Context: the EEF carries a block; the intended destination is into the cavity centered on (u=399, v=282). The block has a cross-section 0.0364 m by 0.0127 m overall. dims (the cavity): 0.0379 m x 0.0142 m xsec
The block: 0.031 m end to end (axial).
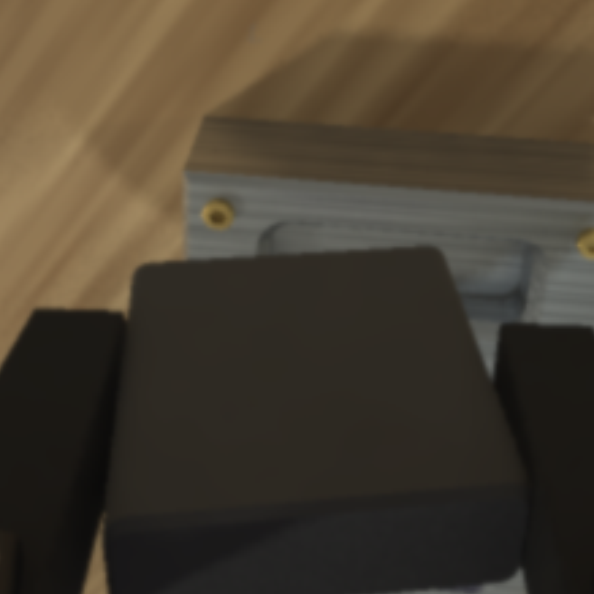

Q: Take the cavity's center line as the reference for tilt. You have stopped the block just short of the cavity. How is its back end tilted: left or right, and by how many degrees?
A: Right, 10°
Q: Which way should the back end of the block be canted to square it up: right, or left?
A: It should be canted left.
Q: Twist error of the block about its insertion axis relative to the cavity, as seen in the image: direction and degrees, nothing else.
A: counterclockwise 2°
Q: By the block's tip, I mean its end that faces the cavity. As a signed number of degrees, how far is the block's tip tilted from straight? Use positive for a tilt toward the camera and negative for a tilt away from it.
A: +5°
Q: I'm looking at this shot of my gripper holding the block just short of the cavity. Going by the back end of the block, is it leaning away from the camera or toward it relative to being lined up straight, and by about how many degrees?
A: Away from the camera, 5°
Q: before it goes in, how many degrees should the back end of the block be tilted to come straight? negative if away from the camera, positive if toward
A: +5°
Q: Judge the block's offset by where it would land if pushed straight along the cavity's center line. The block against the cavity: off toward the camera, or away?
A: toward the camera
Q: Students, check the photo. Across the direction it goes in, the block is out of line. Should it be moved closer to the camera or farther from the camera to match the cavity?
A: Farther
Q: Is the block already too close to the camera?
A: Yes
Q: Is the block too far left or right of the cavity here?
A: left
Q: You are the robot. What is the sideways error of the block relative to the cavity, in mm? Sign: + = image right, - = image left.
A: -14 mm
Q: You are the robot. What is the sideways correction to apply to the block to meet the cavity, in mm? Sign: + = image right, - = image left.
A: +14 mm
